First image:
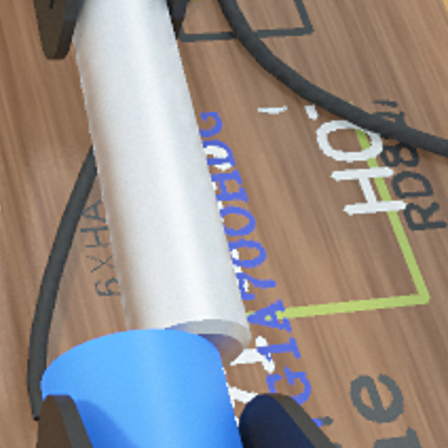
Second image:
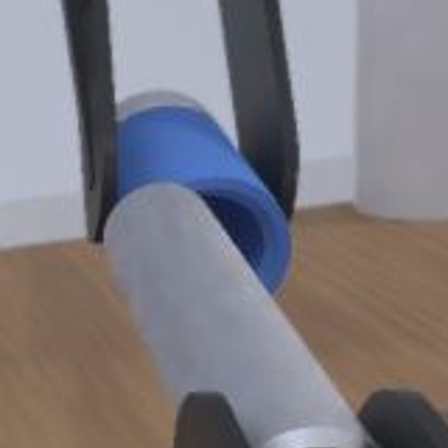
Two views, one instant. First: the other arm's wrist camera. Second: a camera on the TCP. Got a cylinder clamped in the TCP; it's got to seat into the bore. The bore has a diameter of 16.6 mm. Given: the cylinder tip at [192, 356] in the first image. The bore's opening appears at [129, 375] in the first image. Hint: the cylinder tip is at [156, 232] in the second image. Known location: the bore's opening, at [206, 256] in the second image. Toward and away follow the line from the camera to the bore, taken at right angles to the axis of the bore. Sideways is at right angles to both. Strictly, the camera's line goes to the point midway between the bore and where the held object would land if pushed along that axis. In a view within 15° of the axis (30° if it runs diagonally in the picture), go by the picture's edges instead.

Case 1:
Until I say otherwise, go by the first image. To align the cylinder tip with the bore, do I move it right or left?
Left
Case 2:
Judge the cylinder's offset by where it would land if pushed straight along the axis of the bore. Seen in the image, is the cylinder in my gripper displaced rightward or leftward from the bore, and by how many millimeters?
Rightward, 8 mm
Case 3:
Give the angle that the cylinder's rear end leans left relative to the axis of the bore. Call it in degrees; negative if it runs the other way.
0
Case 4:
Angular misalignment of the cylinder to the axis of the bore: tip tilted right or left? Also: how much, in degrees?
0°
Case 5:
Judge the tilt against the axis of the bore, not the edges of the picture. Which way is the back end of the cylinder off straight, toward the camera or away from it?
Toward the camera, by 2°.
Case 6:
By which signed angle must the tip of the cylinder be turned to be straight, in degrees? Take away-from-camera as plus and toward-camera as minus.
-2°
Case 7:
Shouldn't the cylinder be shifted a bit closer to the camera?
No
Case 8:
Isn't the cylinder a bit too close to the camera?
Yes
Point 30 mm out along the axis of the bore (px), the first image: [95, 200]
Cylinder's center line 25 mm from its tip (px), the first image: [158, 202]
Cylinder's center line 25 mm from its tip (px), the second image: [195, 302]
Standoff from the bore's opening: 0 mm
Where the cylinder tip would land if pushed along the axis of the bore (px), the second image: [155, 231]
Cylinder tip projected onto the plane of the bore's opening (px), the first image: [193, 359]
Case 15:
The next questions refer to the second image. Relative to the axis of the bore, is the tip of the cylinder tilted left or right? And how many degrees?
Left, 1°
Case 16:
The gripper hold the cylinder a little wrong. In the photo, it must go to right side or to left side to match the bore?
Right side
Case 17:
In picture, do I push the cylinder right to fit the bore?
Yes
